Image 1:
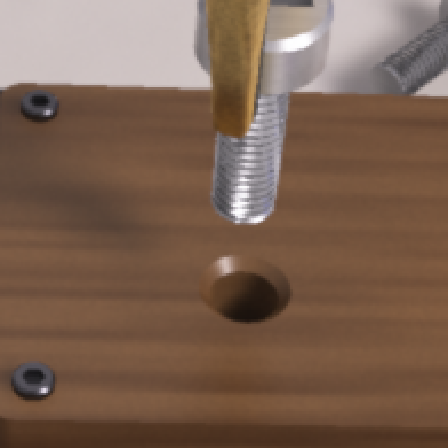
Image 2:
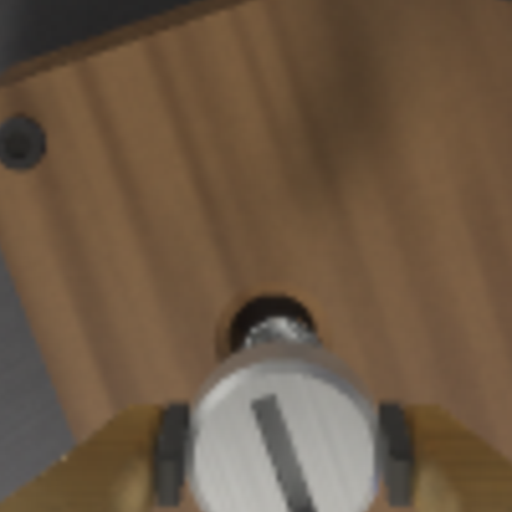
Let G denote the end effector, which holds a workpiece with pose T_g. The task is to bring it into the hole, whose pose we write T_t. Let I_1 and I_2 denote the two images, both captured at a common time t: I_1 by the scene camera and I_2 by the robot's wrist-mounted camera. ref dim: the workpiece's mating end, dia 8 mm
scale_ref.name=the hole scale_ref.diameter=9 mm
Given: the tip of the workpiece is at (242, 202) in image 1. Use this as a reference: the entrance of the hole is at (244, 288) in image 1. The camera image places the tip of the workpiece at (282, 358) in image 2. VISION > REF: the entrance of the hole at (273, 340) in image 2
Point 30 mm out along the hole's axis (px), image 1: (268, 110)
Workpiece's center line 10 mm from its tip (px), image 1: (249, 142)
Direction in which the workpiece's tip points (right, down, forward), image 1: [-0.07, 0.63, 0.77]
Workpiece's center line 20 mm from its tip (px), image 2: (283, 418)
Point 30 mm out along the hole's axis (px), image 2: (283, 425)
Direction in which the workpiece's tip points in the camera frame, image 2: [-0.01, -0.25, 0.97]
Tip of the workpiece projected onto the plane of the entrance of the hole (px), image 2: (277, 322)
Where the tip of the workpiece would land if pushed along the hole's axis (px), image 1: (232, 282)

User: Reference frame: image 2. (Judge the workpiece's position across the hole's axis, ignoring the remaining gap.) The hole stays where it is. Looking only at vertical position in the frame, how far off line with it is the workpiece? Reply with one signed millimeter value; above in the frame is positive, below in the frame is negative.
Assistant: +1.8 mm

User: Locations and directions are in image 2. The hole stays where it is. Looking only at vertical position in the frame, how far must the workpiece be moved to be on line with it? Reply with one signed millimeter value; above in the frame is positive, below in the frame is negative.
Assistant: -1.8 mm

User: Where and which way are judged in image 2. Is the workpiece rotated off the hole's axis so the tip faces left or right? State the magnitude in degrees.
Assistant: 2° right
